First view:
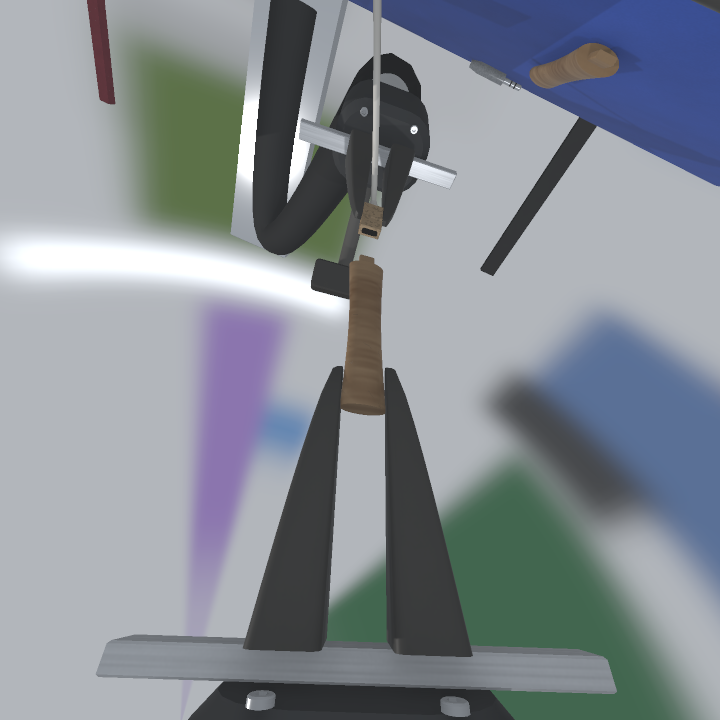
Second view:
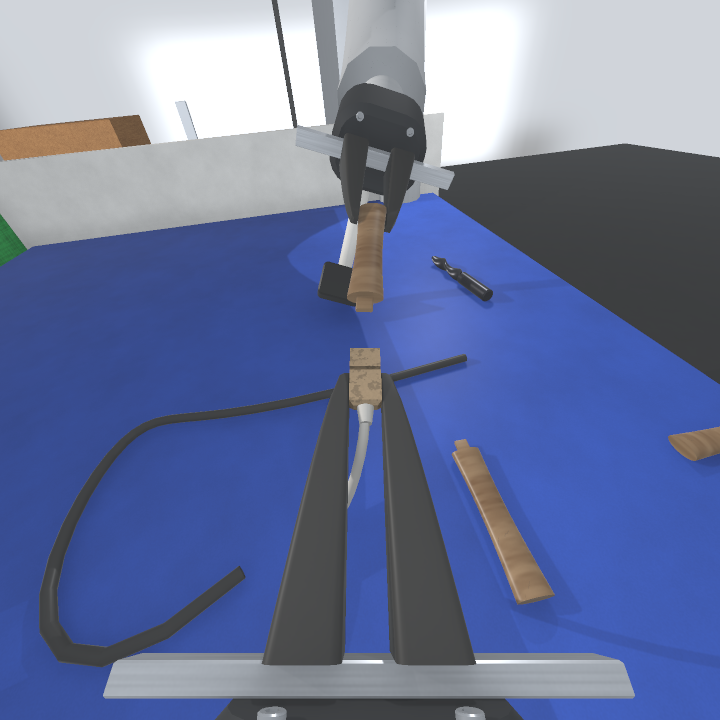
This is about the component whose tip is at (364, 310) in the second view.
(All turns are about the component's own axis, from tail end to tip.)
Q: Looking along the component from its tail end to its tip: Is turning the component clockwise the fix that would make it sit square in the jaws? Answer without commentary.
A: no

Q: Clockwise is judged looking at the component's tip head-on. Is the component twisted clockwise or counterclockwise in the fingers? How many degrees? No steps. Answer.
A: 16 degrees counterclockwise

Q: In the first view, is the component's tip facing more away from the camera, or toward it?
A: away

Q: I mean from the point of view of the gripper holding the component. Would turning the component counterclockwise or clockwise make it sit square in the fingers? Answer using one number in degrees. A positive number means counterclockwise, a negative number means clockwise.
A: 16
